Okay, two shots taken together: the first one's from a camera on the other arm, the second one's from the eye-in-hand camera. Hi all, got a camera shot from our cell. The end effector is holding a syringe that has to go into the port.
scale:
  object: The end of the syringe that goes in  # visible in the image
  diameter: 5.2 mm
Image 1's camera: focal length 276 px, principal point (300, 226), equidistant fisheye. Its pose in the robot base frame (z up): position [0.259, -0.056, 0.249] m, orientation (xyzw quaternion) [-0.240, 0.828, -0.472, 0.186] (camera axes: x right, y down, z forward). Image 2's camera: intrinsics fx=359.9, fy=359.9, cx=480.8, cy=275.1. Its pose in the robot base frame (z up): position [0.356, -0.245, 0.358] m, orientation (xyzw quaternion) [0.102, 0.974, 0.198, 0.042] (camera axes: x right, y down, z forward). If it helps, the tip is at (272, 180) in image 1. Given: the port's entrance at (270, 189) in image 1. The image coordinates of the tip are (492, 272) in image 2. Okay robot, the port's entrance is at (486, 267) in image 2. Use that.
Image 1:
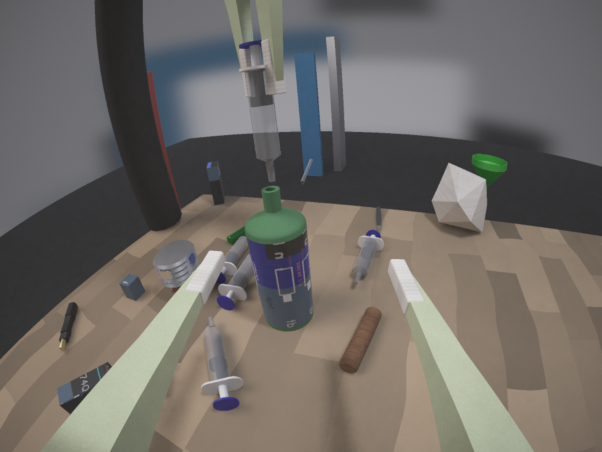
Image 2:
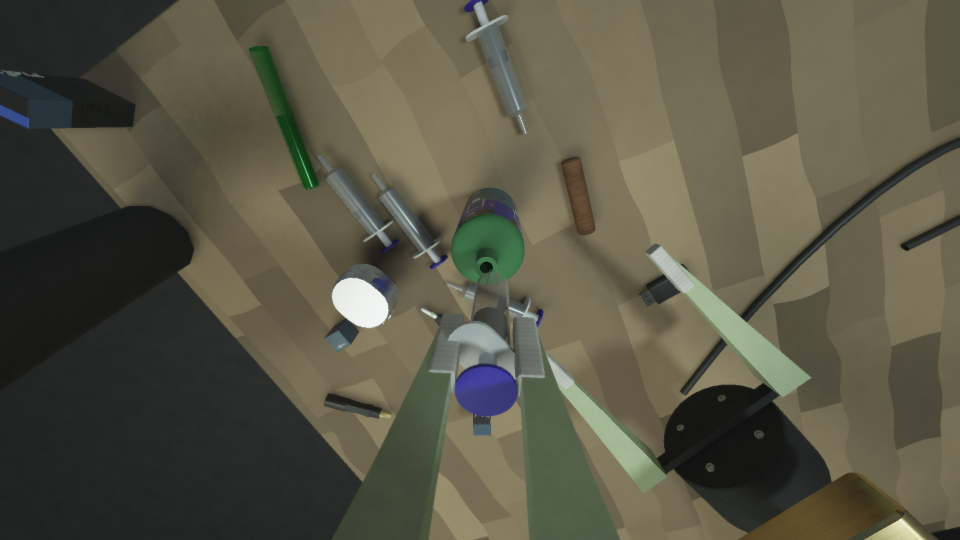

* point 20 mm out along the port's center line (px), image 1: (266, 159)
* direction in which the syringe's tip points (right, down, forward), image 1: [0.10, 0.87, 0.48]
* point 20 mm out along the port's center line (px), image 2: (485, 283)
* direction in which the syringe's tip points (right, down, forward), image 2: [0.05, -0.40, 0.91]
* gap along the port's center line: 7 mm
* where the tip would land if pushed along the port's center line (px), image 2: (492, 267)
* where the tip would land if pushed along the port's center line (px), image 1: (273, 190)
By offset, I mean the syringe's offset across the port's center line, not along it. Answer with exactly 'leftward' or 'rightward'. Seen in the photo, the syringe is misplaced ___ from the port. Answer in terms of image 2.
rightward
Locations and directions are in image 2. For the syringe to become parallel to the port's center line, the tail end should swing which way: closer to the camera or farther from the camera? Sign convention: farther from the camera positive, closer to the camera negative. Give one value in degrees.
-1
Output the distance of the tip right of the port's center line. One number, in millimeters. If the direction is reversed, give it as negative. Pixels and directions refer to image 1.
2
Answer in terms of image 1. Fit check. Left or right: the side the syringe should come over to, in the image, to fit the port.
Left
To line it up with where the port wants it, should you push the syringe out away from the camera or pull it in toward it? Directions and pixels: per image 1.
Push out
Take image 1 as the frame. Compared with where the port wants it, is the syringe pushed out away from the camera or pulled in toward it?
Pulled in
